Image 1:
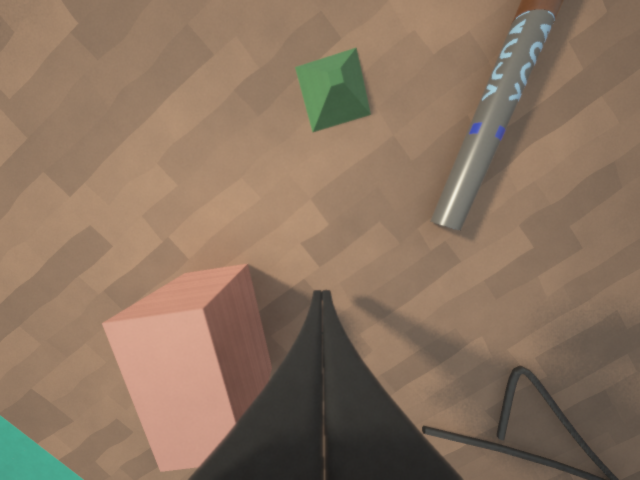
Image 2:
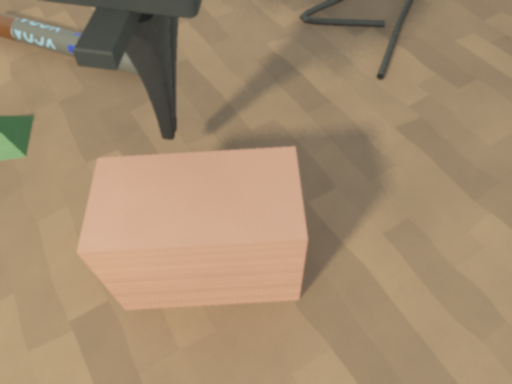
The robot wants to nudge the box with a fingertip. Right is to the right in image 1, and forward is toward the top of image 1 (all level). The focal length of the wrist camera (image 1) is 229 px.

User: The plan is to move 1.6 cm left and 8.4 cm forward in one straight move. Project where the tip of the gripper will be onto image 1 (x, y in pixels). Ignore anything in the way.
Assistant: (287, 125)

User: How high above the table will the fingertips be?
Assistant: 2.0 cm

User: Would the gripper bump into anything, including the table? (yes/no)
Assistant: no

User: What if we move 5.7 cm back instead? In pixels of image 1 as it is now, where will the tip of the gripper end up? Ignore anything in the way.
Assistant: (321, 384)

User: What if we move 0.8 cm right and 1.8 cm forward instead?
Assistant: (336, 261)

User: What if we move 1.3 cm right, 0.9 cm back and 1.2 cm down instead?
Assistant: (342, 298)
